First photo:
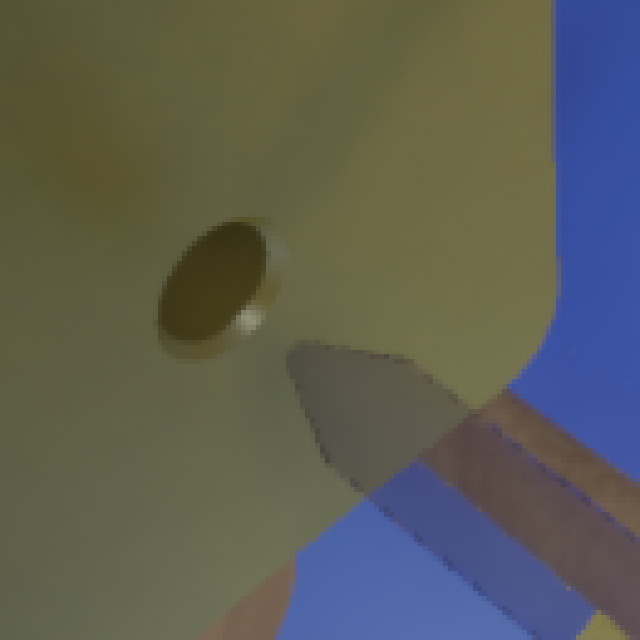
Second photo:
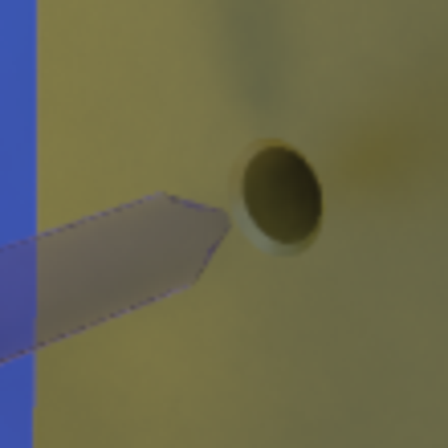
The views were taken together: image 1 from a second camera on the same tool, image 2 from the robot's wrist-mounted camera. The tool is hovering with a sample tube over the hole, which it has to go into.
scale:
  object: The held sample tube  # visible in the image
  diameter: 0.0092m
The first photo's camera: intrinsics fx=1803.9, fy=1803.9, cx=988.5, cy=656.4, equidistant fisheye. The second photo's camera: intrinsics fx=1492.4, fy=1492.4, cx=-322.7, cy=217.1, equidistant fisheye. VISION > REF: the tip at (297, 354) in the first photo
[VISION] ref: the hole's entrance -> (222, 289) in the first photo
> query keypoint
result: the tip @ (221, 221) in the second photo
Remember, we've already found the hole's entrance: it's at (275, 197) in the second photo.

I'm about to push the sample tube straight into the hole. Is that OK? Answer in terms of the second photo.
Yes. It's lined up and straight, so push it straight in.
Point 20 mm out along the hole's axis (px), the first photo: (397, 432)
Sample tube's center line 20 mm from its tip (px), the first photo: (488, 509)
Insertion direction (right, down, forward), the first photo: [-0.79, -0.58, 0.22]
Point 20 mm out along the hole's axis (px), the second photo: (148, 247)
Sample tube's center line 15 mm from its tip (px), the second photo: (119, 260)
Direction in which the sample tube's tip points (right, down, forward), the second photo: [0.84, -0.23, 0.49]
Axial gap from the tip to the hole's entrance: 9.3 mm
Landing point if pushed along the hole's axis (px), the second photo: (277, 199)
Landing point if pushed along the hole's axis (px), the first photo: (220, 290)
